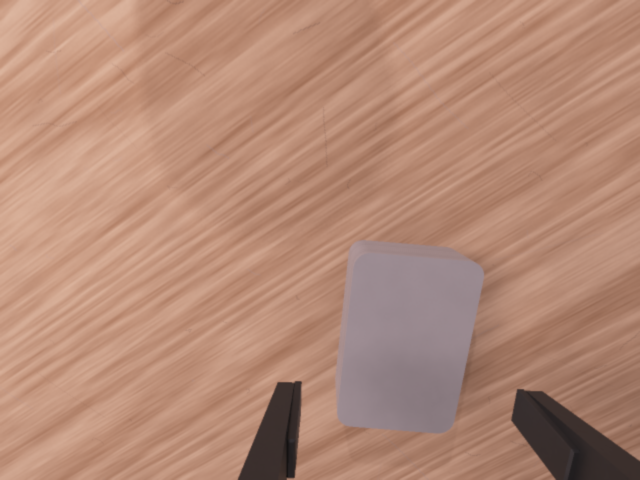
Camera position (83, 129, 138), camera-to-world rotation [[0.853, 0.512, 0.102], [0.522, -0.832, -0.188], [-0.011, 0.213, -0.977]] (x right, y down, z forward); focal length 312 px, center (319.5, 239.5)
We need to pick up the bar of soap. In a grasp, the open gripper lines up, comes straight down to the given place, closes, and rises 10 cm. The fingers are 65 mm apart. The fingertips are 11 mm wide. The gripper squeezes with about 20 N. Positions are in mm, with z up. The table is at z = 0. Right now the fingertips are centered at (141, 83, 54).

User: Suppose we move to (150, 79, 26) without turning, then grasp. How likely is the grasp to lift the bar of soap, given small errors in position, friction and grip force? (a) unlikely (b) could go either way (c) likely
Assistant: a
